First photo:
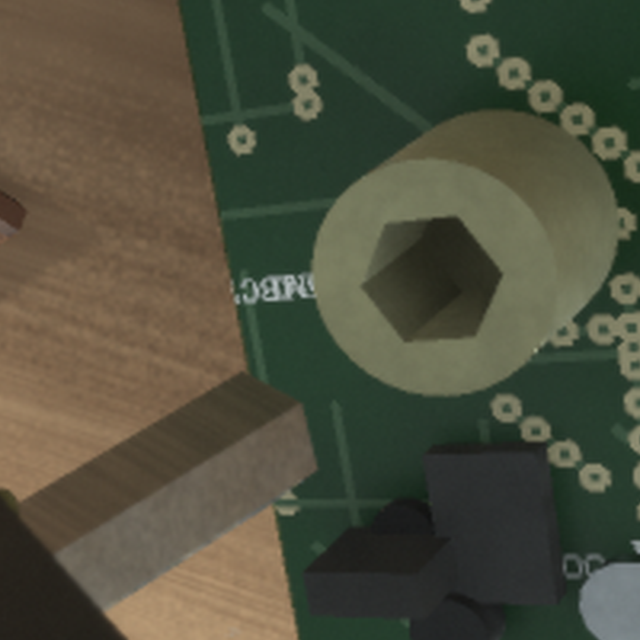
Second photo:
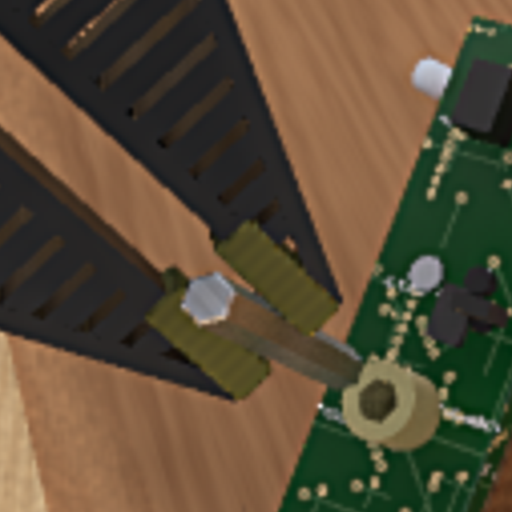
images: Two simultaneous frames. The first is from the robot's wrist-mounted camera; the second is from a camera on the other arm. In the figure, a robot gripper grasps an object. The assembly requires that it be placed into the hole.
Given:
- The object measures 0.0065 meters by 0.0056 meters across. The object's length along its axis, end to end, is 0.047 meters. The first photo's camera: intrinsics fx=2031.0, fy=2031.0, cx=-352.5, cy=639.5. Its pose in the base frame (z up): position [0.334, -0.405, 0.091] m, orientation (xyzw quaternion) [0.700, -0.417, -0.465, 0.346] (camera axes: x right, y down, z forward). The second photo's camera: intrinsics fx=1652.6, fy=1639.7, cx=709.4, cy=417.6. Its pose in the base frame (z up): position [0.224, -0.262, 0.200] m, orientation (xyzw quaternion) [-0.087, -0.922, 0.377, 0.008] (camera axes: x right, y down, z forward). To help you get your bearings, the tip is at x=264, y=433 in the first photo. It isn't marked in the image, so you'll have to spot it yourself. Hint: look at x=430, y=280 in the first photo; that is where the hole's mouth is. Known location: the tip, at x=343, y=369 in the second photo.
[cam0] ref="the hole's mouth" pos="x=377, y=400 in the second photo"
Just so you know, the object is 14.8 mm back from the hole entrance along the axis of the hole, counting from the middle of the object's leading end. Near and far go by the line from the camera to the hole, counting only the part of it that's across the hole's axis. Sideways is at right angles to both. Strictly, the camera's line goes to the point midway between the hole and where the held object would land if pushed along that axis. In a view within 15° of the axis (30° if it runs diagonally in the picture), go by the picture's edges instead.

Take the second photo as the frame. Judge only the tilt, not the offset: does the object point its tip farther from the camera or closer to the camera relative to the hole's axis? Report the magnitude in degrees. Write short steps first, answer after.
Tip at x=343, y=369
30 mm back along its center line: x=262, y=327
If it were straight, that would be at x=219, y=315
The difference has a component of 41.2 px closer to the camera
At about 6.78 px/mm, that's 41.2 / 6.78 = 6.1 mm
Its tail end leans asin(6.1 / 30) = 12° that way, so its tip points farther from the camera
Final answer: 12° farther

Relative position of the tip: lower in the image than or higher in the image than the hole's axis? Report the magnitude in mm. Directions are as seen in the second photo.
2.3 mm higher

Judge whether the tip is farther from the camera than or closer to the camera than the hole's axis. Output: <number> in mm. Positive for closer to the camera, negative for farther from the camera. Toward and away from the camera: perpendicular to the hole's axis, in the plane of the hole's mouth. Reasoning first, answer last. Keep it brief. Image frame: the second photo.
The second photo: tip at x=343, y=369, hole at x=377, y=400
The first photo: tip at x=264, y=433, hole at x=430, y=280
Let g be the gap along the axis, d the offset away from the second photo's camera, and s the offset downward in the second photo
s ≈ -2.3 mm
In the second photo it looks 6.0 mm out along the axis: 0.52 g + 0.85 d + 0.01 s = 6.0
In the first photo it looks 9.6 mm out along the axis: 0.47 g - 0.7 d - 0.53 s = 9.6
Solving: g = 14.9 mm, d = -2.0 mm
Final answer: +2.0
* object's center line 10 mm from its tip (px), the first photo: x=121, y=521
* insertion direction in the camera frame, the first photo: [0.64, -0.44, 0.64]
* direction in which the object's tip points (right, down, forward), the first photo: [0.77, -0.43, 0.48]
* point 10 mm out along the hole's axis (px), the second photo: x=343, y=386
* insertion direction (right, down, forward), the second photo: [0.30, 0.20, 0.93]
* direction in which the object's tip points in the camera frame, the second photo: [0.11, 0.14, 0.98]
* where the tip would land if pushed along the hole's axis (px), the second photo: x=394, y=391
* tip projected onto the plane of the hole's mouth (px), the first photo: x=394, y=324

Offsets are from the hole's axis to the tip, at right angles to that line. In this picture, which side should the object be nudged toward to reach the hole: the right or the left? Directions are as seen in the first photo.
It should be nudged toward the right.
